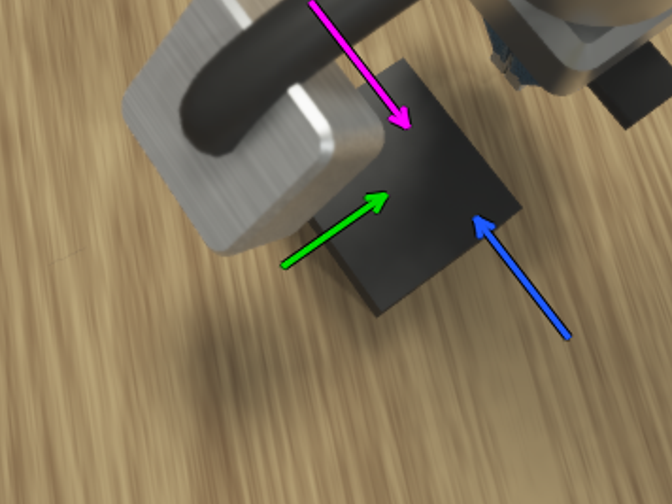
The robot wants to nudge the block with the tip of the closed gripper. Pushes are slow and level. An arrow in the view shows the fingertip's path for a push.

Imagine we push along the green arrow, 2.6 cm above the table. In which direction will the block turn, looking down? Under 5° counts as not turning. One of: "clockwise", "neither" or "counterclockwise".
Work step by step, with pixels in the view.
The push goes from (284, 265) to (384, 195).
In the view, it goes mostly right.
The center of mass is at (389, 192). Projected to the push's height, it's at (390, 188).
The push's line passes through the center of mass.
Pushing right, through the center of mass, slides it with almost no turn.
Answer: neither
